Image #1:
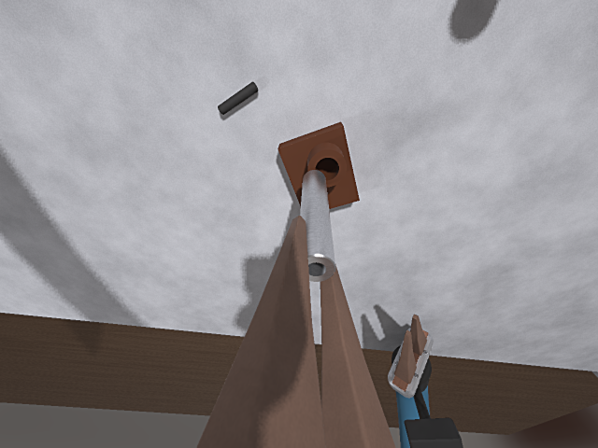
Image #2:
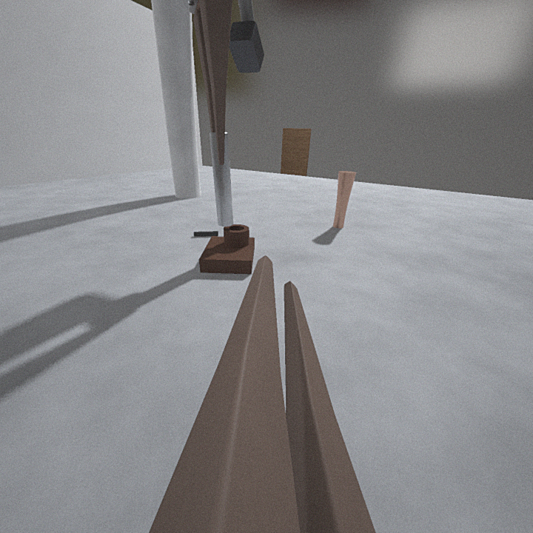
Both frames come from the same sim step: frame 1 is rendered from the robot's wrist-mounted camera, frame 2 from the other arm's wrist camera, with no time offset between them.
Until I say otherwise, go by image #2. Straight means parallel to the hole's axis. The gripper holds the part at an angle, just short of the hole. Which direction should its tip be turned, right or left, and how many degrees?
Left, 2 degrees

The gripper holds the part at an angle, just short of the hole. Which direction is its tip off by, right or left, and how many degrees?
Right, 2 degrees

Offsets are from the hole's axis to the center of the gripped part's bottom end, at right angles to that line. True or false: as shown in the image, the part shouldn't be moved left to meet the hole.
True

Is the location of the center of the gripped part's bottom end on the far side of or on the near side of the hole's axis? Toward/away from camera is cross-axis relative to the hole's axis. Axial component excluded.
Near side

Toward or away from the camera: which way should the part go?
Away from the camera

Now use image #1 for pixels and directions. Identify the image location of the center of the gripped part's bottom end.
(314, 180)

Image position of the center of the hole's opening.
(327, 169)

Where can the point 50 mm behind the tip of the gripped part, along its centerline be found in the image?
(314, 217)

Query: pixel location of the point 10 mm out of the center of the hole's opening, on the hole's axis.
(328, 174)

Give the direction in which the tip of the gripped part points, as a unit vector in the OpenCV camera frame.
[0.03, -0.61, 0.79]

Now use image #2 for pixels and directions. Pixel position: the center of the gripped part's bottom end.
(225, 223)

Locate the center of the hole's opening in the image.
(236, 228)

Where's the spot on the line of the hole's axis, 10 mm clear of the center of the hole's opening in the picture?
(236, 219)

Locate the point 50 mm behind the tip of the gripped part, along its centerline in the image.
(222, 177)

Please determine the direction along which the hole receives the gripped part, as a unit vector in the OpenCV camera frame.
[-0.03, 0.88, 0.47]

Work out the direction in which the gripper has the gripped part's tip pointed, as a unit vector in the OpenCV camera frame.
[0.00, 0.88, 0.48]

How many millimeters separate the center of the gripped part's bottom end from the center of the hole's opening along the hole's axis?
5.7 mm

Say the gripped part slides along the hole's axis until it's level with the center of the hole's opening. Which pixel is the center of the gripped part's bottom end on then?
(225, 228)

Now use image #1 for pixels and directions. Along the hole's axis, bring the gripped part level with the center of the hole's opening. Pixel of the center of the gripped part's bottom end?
(313, 177)
